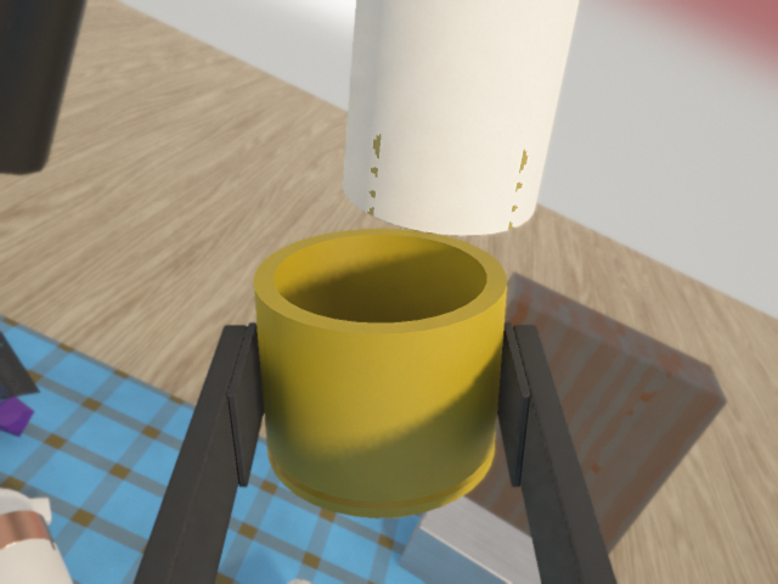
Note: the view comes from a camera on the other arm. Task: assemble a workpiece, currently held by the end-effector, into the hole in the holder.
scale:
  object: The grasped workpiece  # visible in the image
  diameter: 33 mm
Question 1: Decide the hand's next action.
Swing the workpiece's tail end 6 degrees left and 5 degrees away from the camera, pivoting on its tip. Move the workpiece 9.6 mm left and 9.7 mm towards the camera. Then push it straight in.
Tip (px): (438, 193)
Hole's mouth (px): (380, 273)
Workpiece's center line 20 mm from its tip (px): (454, 77)
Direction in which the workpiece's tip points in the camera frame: [-0.10, 0.86, 0.50]
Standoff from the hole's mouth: 10.7 mm
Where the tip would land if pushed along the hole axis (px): (436, 251)
